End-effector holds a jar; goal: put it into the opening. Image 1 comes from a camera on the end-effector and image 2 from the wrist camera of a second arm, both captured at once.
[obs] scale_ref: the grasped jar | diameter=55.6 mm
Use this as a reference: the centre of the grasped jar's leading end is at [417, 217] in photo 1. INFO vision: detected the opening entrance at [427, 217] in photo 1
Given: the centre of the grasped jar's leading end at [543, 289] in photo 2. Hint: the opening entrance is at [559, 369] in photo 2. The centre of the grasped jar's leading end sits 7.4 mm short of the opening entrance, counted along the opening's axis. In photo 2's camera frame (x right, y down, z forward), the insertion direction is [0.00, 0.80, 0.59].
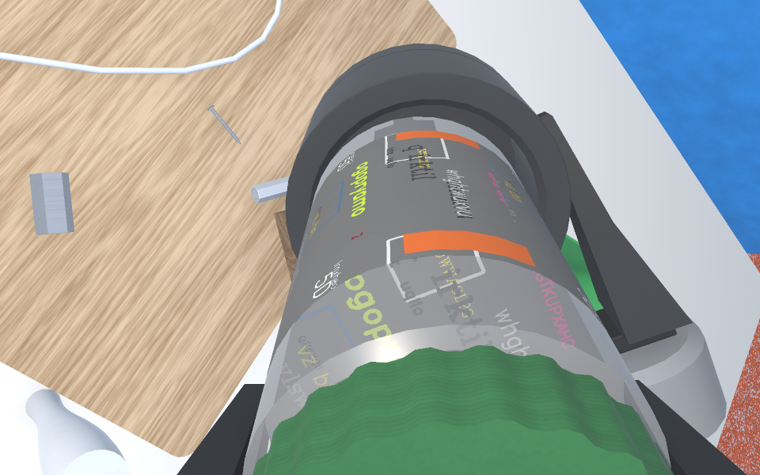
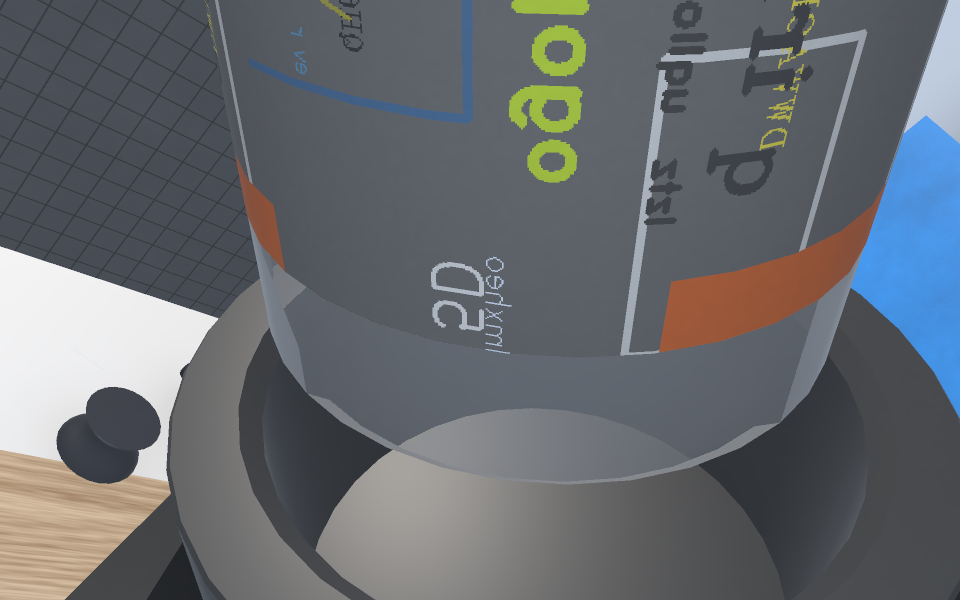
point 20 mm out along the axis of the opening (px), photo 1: [432, 248]
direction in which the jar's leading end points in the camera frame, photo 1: [0.00, -0.42, 0.91]
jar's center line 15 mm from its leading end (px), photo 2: [550, 159]
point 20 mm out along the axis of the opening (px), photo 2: [572, 203]
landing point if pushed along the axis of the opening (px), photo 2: [539, 344]
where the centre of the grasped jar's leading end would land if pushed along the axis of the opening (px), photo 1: [416, 207]
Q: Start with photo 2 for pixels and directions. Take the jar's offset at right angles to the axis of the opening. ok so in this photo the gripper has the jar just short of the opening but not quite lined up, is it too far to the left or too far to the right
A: too far to the left
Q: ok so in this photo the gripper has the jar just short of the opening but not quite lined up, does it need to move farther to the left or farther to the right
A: farther to the right
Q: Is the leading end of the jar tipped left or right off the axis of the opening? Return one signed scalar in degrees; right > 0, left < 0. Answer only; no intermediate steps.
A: 0
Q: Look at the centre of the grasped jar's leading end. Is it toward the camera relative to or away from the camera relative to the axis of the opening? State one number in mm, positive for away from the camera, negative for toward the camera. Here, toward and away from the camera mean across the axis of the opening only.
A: 3.9
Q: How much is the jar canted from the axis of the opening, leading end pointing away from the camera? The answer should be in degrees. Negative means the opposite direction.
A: 0
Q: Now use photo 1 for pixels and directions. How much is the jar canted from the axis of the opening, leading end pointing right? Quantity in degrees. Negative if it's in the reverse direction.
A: 0
